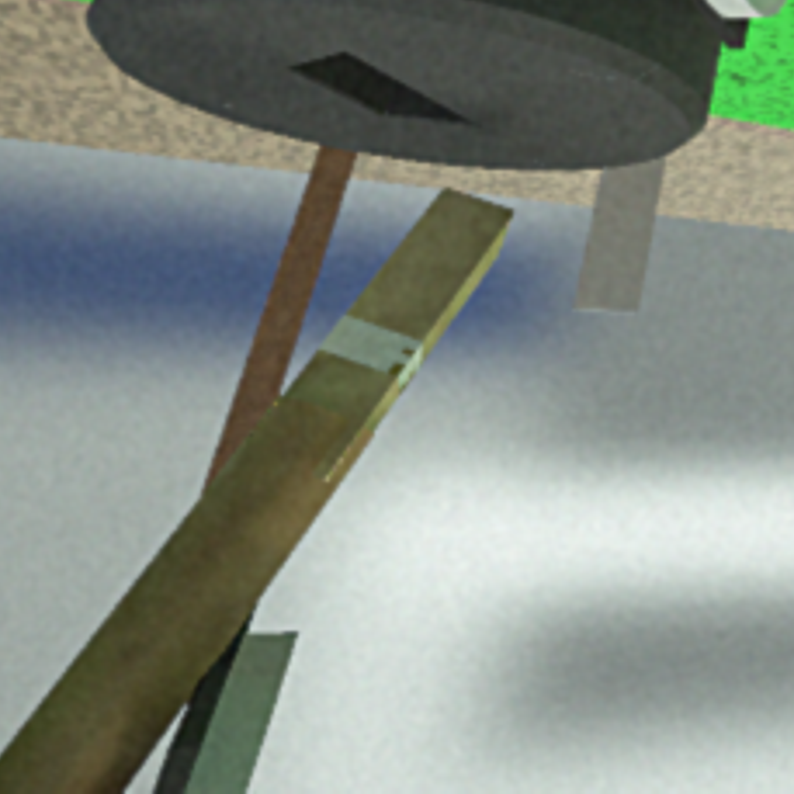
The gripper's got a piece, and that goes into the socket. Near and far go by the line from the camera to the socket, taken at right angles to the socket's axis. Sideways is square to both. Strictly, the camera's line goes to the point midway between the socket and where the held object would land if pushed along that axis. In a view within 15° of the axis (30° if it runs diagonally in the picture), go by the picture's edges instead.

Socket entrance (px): (379, 93)
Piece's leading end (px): (476, 215)
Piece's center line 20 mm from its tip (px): (247, 525)
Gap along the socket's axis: 5.5 mm
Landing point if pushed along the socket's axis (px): (498, 140)
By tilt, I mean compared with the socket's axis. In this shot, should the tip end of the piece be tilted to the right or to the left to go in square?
It should be tilted to the left.
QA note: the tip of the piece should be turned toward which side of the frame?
Left
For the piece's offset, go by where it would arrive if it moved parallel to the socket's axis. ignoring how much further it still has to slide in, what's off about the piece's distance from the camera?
it's too far
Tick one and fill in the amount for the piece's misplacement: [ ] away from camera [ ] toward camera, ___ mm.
Away from camera, 7.0 mm
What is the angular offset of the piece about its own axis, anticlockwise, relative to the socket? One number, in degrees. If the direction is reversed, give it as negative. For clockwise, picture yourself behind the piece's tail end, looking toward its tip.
-32
